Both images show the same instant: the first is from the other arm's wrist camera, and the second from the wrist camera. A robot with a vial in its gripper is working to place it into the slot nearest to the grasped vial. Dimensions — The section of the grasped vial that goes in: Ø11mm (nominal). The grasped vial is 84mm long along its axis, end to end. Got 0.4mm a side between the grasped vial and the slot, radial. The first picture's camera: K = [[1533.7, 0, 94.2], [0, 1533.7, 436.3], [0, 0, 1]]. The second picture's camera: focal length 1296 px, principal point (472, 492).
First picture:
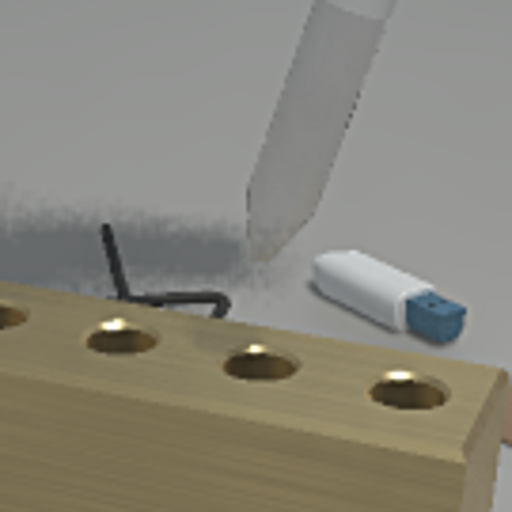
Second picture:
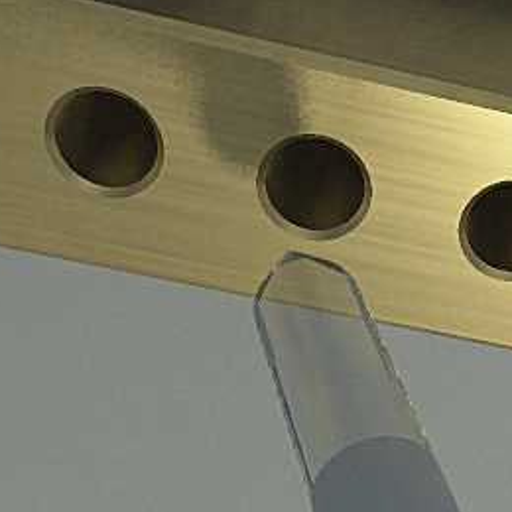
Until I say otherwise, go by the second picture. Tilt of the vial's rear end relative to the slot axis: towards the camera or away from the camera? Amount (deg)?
5.2° towards
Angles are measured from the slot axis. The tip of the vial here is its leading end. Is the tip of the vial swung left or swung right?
It's swung left.
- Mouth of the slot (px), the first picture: (258, 363)
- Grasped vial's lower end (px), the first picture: (259, 260)
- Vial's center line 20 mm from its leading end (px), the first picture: (302, 142)
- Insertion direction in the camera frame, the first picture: [0.00, 0.88, 0.47]
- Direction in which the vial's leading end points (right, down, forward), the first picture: [-0.27, 0.83, 0.49]
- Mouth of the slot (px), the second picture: (314, 189)
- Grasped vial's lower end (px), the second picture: (290, 262)
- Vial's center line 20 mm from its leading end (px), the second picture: (327, 358)
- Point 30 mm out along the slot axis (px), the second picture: (285, 323)
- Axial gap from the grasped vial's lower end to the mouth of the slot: 18 mm
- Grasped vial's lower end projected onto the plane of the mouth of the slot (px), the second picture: (307, 188)
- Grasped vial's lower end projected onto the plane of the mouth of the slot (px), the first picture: (253, 362)
